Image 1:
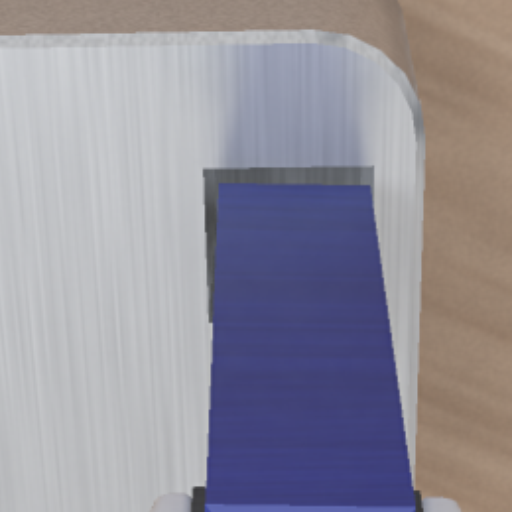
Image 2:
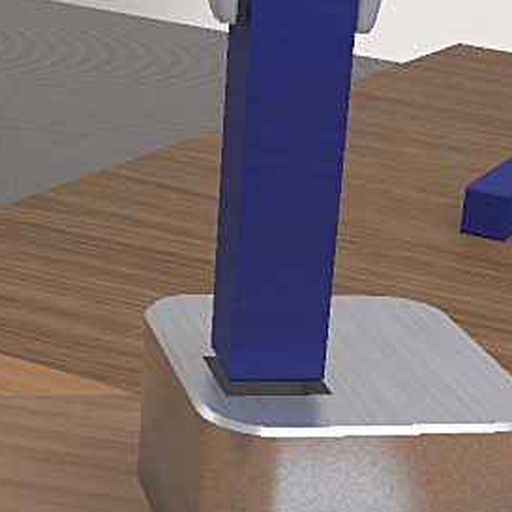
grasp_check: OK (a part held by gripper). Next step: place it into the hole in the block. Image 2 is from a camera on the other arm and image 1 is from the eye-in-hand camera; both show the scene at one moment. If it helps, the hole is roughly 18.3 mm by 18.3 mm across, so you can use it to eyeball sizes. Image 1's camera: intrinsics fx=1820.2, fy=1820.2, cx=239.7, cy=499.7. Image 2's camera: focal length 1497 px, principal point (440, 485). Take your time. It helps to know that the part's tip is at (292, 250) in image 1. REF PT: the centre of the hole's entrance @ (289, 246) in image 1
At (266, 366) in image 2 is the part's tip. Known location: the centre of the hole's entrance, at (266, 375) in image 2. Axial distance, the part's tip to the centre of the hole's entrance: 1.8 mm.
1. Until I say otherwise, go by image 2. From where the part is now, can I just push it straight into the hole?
Not yet. Twist the part 2.1° counterclockwise, as seen from its rear end. Then push it straight in.
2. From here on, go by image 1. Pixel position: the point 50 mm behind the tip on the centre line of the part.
(302, 494)
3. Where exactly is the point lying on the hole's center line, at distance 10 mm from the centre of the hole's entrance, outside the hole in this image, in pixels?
(290, 285)
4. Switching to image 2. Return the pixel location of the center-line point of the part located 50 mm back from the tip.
(288, 65)
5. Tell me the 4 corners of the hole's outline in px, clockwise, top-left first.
(202, 356), (304, 356), (333, 394), (226, 396)
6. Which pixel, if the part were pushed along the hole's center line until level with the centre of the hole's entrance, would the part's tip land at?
(265, 376)
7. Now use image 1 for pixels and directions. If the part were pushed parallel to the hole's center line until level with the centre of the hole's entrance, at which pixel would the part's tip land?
(292, 244)
